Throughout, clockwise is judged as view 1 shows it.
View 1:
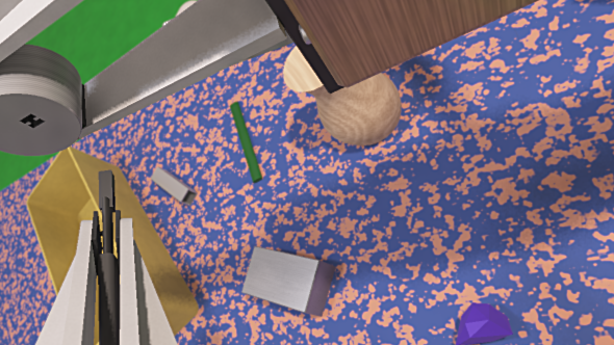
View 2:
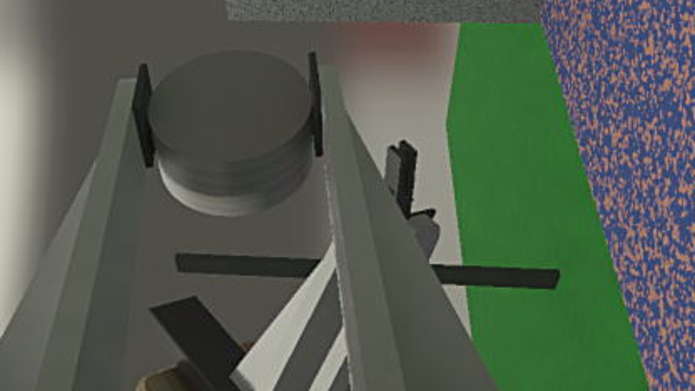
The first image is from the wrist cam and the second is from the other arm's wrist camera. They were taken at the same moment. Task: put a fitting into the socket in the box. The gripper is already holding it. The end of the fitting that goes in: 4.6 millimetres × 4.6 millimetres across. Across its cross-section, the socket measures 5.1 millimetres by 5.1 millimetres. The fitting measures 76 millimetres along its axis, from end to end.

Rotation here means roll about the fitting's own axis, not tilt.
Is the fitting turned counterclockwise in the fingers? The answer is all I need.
yes
